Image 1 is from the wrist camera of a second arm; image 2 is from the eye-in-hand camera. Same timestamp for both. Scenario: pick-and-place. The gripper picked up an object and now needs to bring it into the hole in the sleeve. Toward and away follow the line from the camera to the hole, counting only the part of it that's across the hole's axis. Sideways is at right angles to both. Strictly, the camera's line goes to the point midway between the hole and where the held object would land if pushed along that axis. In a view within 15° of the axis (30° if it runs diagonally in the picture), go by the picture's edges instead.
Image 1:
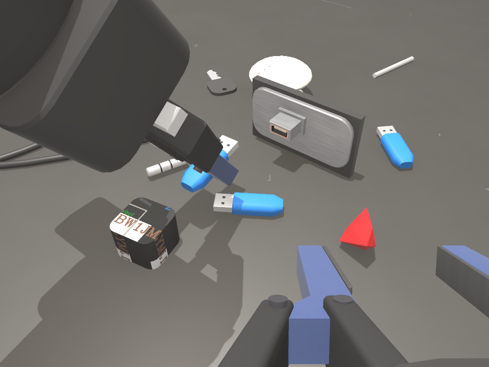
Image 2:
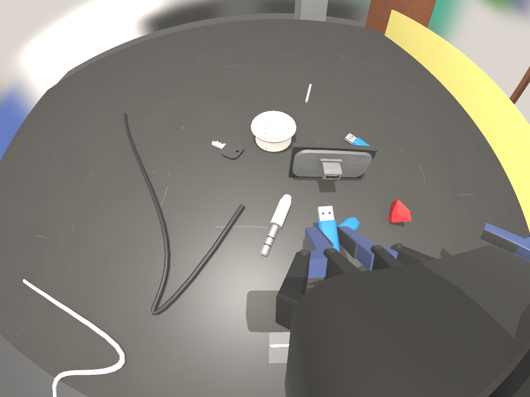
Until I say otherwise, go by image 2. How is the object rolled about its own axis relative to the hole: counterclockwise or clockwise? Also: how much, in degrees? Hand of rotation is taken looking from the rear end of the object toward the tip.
Clockwise, 1 degree
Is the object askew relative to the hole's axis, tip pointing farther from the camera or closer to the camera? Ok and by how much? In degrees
Closer, 9 degrees
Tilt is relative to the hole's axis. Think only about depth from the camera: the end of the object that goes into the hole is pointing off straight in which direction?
Toward the camera
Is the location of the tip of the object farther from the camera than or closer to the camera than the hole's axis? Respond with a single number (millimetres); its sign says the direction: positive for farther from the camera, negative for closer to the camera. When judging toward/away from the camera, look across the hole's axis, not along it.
-10.8
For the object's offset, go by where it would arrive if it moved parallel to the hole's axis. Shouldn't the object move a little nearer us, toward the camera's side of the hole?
No
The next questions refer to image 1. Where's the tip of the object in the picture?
(230, 140)
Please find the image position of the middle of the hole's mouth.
(279, 131)
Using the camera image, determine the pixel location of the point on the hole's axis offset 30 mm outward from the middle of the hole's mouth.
(251, 154)
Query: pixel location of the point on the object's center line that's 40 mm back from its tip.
(190, 183)
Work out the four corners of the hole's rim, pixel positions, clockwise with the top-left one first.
(271, 124), (287, 131), (287, 138), (271, 131)
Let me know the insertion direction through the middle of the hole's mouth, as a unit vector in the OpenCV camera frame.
[0.62, -0.54, 0.57]
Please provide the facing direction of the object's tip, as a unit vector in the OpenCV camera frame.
[0.56, -0.67, 0.49]
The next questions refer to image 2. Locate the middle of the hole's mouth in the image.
(332, 176)
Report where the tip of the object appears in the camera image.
(324, 207)
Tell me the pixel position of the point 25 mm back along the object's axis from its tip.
(328, 237)
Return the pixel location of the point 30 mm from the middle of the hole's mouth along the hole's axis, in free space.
(337, 206)
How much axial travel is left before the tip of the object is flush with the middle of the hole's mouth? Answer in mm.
33.3 mm
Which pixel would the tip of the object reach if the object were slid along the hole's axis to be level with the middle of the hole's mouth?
(319, 172)
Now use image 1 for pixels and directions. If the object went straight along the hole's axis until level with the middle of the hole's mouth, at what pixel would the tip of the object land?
(262, 115)
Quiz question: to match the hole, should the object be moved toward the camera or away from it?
Toward it
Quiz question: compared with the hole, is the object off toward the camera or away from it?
Away from it
